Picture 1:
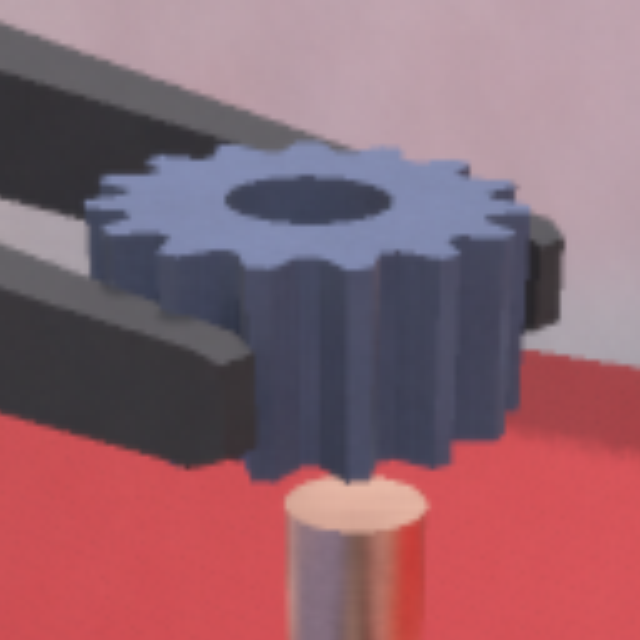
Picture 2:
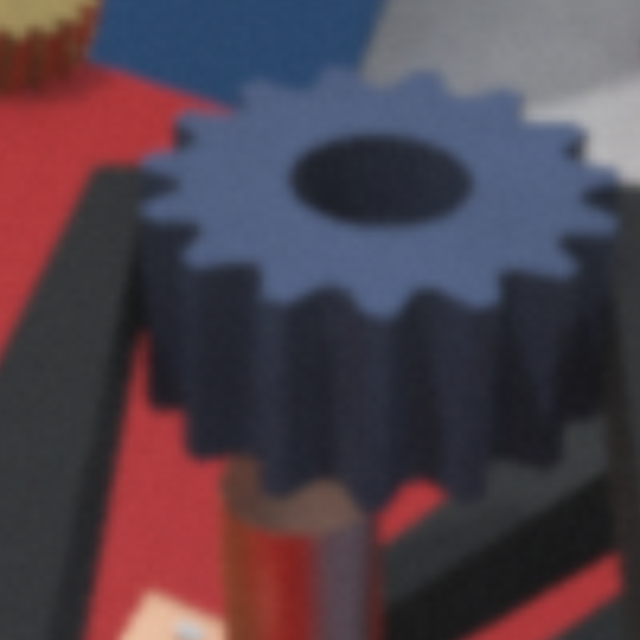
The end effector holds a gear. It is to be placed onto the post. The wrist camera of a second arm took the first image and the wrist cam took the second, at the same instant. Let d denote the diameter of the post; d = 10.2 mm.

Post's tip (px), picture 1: [355, 503]
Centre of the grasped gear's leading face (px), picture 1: [310, 397]
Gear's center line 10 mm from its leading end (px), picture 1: [309, 251]
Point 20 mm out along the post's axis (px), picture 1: [357, 223]
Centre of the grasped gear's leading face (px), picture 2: [373, 367]
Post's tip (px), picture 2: [299, 482]
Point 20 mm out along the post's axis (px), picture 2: [295, 217]
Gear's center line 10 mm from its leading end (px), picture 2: [379, 228]
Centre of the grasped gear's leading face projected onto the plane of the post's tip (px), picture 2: [373, 483]
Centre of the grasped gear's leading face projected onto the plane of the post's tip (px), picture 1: [311, 522]
